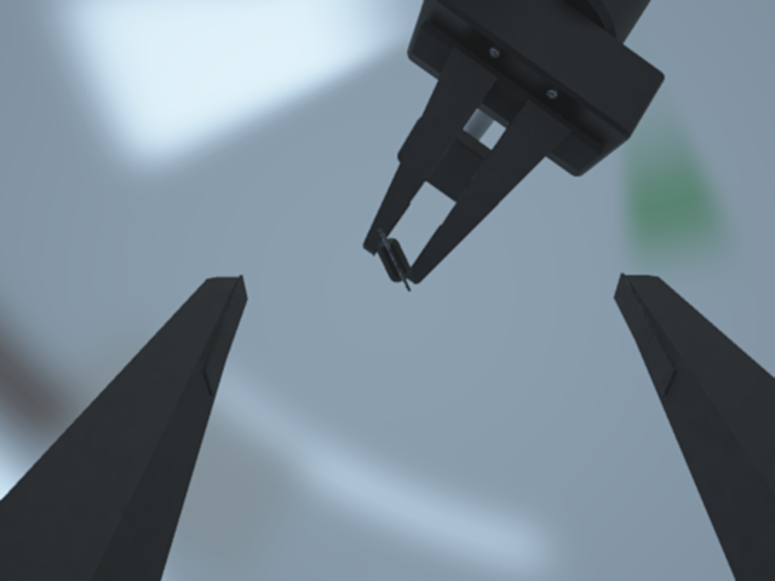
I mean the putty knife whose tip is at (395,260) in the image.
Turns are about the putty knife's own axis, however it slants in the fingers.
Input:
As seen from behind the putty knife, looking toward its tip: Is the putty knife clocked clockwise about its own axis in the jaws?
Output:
No
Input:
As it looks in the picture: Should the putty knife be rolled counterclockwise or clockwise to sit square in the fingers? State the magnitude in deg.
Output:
Counterclockwise, 29.4°
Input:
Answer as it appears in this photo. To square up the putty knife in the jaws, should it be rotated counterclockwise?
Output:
Yes
